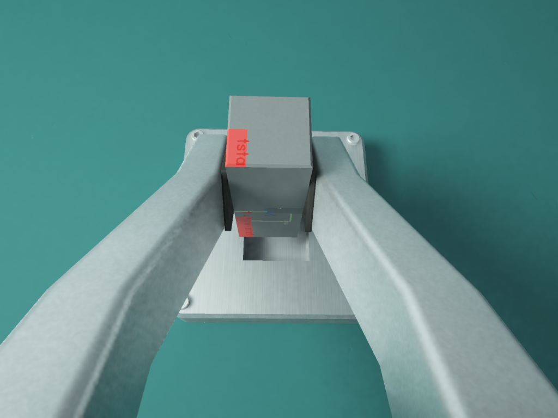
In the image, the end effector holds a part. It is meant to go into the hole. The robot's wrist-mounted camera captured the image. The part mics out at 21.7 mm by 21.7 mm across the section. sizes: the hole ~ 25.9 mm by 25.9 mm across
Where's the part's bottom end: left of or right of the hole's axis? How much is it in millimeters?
left, 3.4 mm
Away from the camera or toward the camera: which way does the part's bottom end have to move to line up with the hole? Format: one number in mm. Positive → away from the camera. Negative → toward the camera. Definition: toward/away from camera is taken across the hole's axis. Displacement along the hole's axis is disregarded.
-4.5
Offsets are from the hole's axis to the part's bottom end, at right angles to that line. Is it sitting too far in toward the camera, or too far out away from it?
Too far out away from it
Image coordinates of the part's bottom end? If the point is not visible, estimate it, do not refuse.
x=268, y=211
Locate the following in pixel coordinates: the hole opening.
x=276, y=229
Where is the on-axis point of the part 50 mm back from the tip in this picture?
x=269, y=140
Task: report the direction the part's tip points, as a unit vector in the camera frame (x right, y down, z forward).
[-0.03, 0.38, 0.92]
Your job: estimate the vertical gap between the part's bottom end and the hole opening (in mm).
8.1 mm
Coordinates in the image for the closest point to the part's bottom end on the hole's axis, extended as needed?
x=276, y=222
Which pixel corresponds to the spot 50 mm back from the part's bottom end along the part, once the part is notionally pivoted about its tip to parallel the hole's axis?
x=269, y=140
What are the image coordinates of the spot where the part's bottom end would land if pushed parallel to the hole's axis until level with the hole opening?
x=268, y=218
